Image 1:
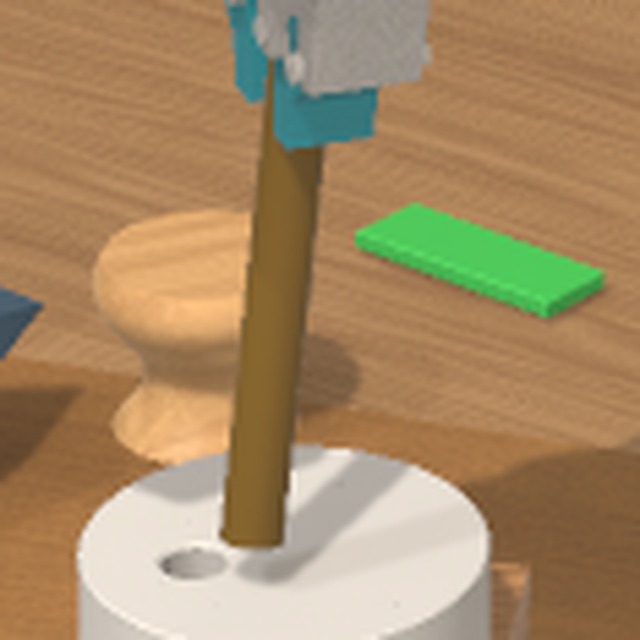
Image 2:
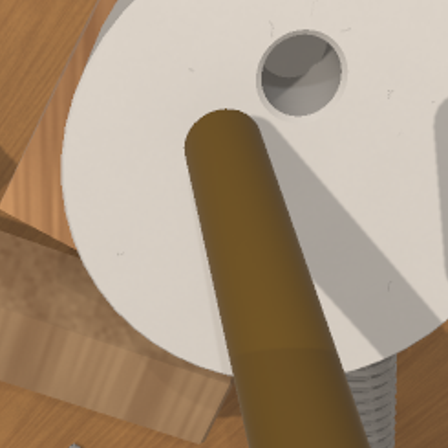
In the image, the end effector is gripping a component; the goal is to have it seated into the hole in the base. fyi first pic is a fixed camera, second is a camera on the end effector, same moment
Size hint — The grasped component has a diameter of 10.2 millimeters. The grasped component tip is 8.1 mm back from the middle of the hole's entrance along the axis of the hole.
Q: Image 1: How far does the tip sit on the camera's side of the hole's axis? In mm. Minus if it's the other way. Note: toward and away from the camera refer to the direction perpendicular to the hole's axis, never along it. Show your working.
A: Image 1: tip at [251, 539], hole at [194, 560]
Image 2: tip at [223, 146], hole at [301, 78]
Let g be the gap along the axis, d the offset away from image 1's camera, and s the offset to the right in image 1
s ≈ 9.0 mm
In image 1 it looks 3.0 mm out along the axis: 0.86 g + 0.5 d = 3.0
In image 2 it looks -11.8 mm across the axis (right is positive): 0.8 d - 0.61 s = -11.8
Solving: g = 8.1 mm, d = -7.9 mm
Answer: +7.9
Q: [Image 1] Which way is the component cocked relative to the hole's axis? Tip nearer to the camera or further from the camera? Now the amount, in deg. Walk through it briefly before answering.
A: If it were straight, the component would be seen about 60° from end-on
It's seen about 70° from end-on
Its tail end leans 70 - 60 = 10° further from the camera, so its tip points nearer to the camera
Answer: Nearer, 10°
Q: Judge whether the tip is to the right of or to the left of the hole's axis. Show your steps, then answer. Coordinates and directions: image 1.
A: Tip at [251, 539], hole at [194, 560]
Gap along the axis ≈ 8.1 mm
Pushed straight in, it lands at [251, 583]
Its miss has a component of 57.0 px to the right
Scale that way ≈ 6.31 px/mm
Offset = 57.0 / 6.31 = 9.0 mm
Answer: Right
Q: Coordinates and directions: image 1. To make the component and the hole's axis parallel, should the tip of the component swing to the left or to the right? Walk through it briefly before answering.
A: Tip at [251, 539]
50 mm back along its center line: [282, 239]
If it were straight, that would be at [249, 258]
The difference has a component of 34.0 px to the right
At about 6.49 px/mm, that's 34.0 / 6.49 = 5.2 mm
Its tail end leans asin(5.2 / 50) = 6° that way, so its tip points to the left
Answer: Right
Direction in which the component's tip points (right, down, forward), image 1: [-0.13, 0.97, 0.18]
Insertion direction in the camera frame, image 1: [-0.06, 0.93, 0.37]
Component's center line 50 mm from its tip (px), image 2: [300, 419]
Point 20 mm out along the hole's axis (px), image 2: [315, 129]
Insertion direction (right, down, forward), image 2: [0.06, -0.59, 0.80]
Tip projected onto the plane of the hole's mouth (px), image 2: [222, 125]
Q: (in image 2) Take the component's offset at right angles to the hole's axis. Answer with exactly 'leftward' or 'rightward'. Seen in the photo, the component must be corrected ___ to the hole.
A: rightward
